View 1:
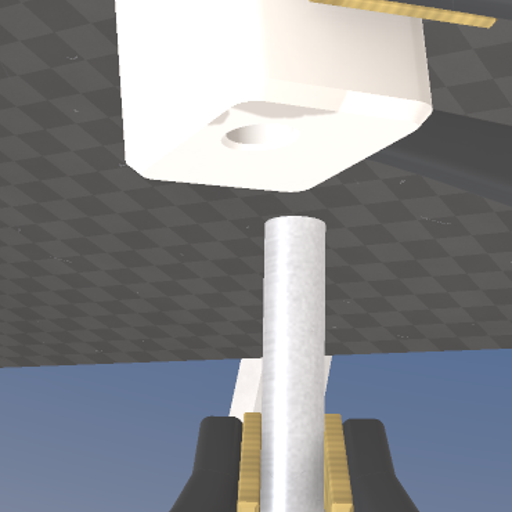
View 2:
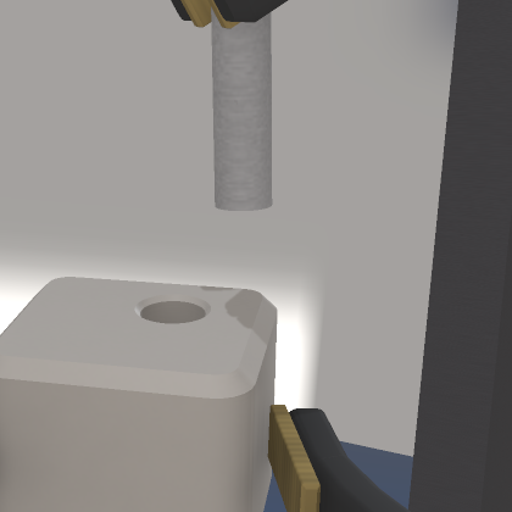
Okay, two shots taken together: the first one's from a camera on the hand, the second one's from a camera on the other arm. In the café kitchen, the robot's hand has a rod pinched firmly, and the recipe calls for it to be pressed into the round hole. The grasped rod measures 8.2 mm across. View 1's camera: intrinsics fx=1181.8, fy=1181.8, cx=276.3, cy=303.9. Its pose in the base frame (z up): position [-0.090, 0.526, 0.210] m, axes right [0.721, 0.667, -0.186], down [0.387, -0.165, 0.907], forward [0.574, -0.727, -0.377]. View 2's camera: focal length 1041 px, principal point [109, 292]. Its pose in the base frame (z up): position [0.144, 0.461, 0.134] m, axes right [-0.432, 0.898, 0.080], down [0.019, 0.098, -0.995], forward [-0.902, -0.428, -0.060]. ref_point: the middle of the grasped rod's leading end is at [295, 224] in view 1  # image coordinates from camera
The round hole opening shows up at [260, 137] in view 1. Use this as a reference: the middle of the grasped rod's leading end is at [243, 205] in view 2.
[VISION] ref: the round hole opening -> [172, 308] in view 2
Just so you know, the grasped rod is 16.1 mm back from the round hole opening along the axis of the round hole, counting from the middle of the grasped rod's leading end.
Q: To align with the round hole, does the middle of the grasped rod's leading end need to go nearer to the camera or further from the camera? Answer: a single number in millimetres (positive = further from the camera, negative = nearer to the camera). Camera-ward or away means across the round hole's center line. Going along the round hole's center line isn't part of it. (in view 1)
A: 10
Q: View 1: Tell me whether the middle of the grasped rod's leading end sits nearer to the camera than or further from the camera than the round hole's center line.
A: nearer
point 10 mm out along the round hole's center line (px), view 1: [266, 203]
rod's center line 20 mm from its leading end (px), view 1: [293, 370]
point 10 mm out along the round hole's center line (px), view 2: [172, 245]
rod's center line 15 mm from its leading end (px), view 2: [242, 100]
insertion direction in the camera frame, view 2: [0.03, 0.93, 0.37]
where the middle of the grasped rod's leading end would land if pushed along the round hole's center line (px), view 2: [241, 308]
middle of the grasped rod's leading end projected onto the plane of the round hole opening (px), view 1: [284, 112]
